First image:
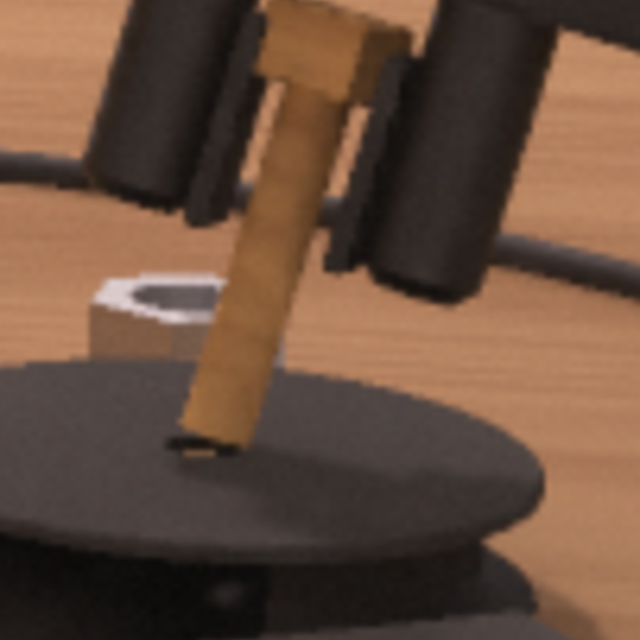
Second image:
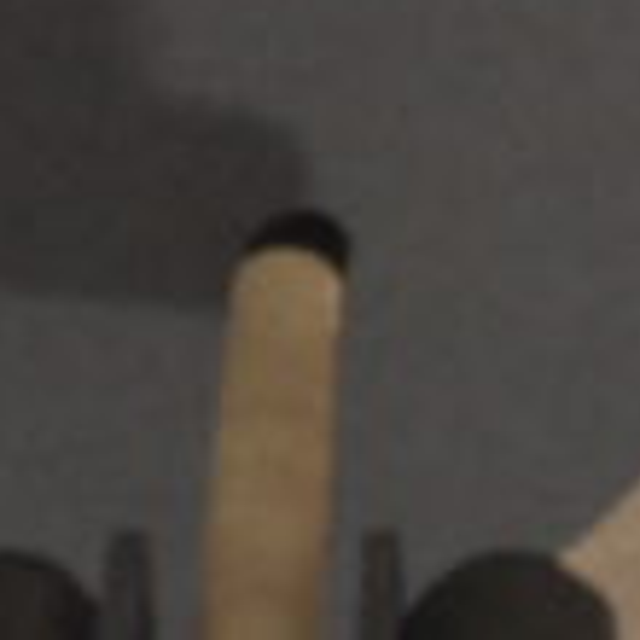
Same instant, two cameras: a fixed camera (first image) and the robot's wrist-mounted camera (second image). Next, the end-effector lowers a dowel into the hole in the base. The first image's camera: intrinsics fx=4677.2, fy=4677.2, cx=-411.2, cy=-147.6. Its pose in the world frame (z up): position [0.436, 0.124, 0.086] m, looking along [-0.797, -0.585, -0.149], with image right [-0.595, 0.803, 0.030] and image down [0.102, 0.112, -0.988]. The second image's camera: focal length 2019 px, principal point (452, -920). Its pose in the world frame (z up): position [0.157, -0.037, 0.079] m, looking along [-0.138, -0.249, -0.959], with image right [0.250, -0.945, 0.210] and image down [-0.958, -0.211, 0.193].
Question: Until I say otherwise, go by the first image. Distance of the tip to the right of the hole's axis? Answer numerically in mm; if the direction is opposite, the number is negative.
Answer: +1.1

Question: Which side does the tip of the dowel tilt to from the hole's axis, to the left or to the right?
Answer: Left

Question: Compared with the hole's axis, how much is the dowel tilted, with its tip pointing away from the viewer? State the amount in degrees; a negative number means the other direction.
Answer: -7

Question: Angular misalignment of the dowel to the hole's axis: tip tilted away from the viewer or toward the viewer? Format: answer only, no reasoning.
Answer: Toward

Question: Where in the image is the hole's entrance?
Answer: (202, 446)

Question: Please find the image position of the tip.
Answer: (215, 434)

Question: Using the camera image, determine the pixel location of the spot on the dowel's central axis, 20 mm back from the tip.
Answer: (278, 226)

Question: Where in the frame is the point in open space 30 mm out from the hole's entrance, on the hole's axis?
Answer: (219, 124)

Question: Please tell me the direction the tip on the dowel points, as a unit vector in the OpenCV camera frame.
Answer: [-0.28, 0.96, 0.06]

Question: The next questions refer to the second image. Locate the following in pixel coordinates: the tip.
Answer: (285, 288)

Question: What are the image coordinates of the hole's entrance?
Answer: (296, 258)

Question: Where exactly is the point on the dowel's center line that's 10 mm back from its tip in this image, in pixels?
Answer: (272, 448)

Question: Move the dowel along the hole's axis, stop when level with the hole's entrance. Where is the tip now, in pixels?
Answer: (283, 276)

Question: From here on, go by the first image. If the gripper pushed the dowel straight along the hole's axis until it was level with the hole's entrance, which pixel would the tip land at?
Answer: (214, 444)
